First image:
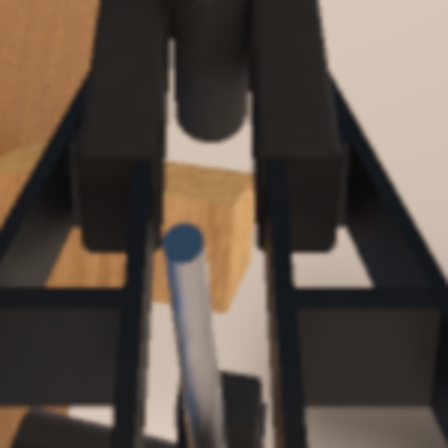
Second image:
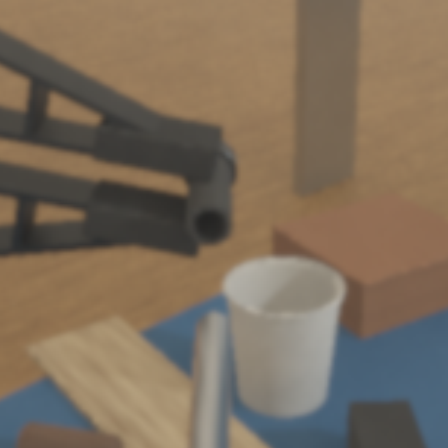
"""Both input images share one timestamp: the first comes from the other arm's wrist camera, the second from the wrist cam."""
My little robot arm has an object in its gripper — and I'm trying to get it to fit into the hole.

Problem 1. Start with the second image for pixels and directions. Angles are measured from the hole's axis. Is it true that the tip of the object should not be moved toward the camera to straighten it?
No
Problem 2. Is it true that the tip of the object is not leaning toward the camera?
Yes
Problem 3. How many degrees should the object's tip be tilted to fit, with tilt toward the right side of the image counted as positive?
-2°
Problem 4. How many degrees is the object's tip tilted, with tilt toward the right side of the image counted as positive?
2°
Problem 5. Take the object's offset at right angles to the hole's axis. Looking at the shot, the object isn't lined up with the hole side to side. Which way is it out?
Right
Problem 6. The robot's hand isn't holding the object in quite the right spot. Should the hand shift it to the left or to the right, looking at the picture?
It should shift it to the left.
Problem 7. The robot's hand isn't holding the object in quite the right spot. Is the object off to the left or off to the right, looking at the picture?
It's off to the right.
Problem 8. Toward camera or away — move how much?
4.7 mm toward the camera.
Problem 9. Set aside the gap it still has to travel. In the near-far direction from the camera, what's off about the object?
It's too far from the camera.
